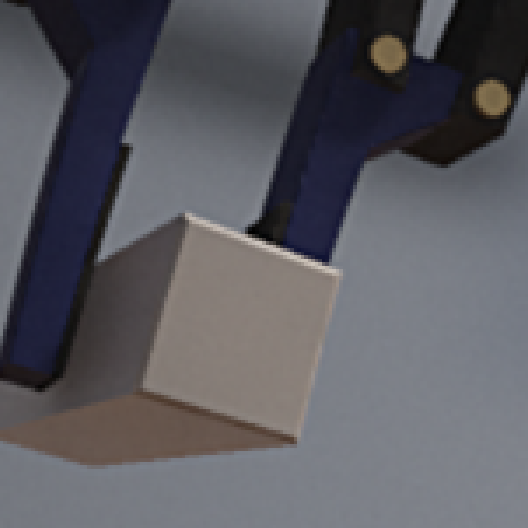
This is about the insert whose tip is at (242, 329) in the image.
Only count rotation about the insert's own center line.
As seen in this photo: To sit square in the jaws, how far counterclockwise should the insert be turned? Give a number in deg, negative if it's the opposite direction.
0
